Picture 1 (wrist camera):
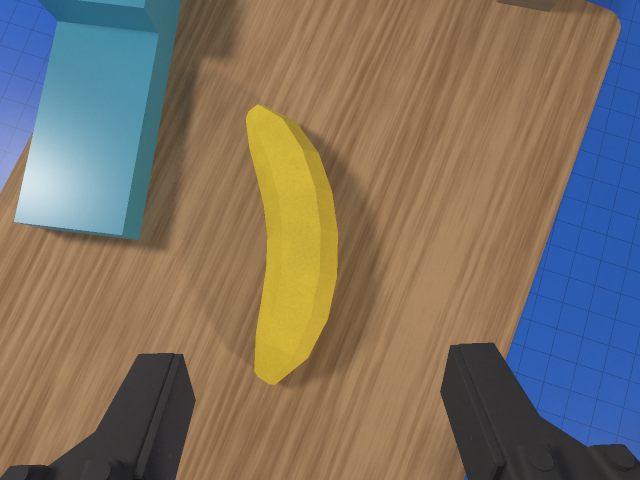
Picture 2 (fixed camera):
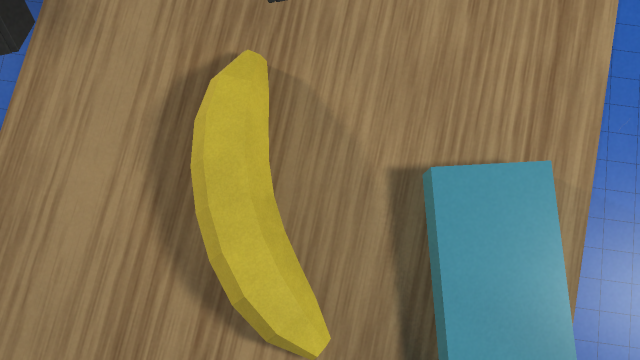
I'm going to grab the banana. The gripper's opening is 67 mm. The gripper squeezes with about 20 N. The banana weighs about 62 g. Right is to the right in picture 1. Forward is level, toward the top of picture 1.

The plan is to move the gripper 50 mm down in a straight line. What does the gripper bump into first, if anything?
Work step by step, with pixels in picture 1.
Path of the gripper's tip: [317, 372] to [317, 347]
Height above the table: 87 mm to 37 mm
Nothing is in the way.
Answer: Nothing
